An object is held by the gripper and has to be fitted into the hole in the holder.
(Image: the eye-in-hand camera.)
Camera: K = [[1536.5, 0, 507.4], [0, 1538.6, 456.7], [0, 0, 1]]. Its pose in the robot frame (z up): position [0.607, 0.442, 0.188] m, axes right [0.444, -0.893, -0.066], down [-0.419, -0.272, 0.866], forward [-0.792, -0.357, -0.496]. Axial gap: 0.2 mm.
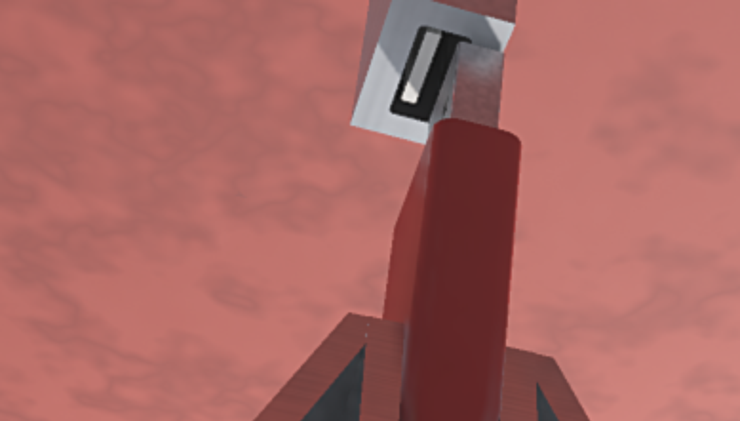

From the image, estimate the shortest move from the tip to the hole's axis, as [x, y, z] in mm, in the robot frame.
[-0.6, 3.6, 0.0]
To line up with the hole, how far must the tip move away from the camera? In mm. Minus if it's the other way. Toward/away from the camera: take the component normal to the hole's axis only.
-0.7
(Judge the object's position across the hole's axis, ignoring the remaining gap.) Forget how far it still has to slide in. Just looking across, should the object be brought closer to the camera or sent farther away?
closer
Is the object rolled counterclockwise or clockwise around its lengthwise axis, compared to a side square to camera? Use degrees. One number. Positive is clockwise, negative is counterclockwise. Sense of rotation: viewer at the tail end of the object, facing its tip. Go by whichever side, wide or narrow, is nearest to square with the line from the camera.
11
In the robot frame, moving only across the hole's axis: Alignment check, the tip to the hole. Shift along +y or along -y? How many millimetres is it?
3.6 mm +y
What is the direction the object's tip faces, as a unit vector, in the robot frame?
[0.00, 0.00, -1.00]
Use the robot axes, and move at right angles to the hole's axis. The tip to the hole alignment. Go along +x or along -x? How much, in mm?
0.6 mm -x
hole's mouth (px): [429, 76]
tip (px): [465, 88]
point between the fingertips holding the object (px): [428, 400]
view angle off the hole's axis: 47°
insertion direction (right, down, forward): [0.07, -0.87, 0.50]
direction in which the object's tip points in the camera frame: [0.07, -0.87, 0.50]
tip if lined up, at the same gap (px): [428, 78]
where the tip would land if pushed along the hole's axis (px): [466, 86]
